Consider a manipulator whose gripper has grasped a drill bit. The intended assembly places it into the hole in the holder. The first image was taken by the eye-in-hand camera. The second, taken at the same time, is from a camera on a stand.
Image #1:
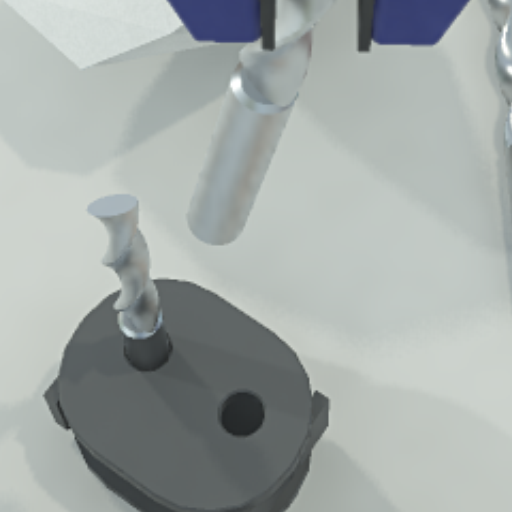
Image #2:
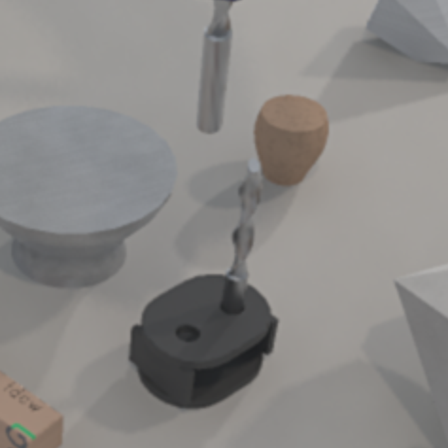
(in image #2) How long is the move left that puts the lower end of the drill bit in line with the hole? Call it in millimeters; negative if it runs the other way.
-0.9
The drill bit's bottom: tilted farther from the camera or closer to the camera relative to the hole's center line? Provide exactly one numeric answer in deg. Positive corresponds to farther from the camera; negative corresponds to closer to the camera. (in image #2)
12
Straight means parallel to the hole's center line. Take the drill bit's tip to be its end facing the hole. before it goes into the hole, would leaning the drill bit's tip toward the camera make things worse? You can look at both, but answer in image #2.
no
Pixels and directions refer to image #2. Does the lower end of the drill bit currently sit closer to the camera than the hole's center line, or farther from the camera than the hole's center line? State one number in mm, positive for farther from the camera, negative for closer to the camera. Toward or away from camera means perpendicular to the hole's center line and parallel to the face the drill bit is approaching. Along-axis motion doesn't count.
0.8
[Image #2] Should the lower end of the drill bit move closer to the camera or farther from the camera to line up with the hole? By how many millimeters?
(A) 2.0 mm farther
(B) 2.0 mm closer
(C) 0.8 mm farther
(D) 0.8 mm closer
D
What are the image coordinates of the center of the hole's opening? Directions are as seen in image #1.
x=242, y=413
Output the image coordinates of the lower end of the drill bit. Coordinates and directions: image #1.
x=215, y=220
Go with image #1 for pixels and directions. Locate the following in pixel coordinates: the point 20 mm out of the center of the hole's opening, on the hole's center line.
x=238, y=375
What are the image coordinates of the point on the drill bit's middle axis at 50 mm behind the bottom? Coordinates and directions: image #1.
x=292, y=11
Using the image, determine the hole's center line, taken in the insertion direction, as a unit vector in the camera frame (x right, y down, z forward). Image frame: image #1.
[-0.03, 0.53, 0.85]
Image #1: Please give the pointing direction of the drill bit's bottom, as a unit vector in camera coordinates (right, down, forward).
[-0.24, 0.53, 0.81]
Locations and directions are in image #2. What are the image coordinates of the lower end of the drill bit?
x=209, y=126
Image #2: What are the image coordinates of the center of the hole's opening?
x=187, y=332
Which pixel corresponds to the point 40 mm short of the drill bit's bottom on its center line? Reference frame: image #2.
x=219, y=18
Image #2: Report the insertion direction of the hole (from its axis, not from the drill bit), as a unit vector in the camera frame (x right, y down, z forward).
[0.01, 0.74, 0.67]
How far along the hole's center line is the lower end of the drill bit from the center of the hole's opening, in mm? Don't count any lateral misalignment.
82.9 mm
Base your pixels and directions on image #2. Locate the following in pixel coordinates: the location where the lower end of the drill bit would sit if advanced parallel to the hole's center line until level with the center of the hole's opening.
x=185, y=330
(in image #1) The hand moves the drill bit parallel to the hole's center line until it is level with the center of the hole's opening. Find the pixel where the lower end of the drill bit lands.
x=238, y=419
